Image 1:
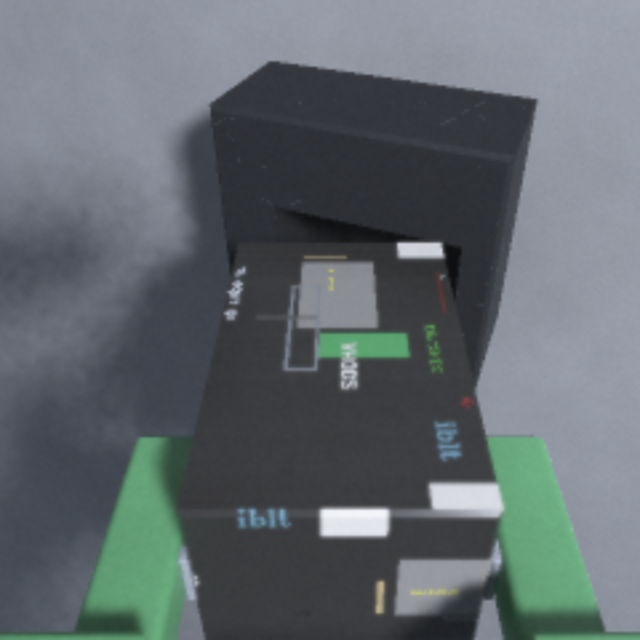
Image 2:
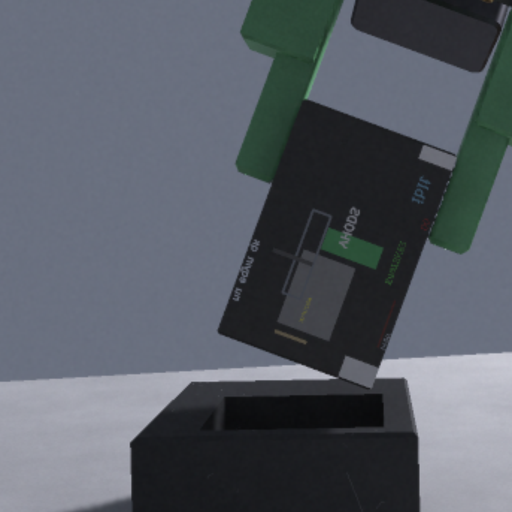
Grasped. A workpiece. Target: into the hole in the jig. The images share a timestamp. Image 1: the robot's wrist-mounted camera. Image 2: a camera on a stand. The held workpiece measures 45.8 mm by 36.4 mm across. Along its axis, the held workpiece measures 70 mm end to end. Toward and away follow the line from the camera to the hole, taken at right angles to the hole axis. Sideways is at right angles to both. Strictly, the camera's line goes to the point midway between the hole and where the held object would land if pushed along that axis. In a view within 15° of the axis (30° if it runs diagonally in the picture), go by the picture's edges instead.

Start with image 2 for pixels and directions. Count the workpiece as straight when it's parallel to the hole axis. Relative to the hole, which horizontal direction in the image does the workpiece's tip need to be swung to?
Right
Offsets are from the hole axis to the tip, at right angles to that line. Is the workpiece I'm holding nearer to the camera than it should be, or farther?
It's farther than it should be.
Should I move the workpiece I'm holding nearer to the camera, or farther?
I should move it nearer.
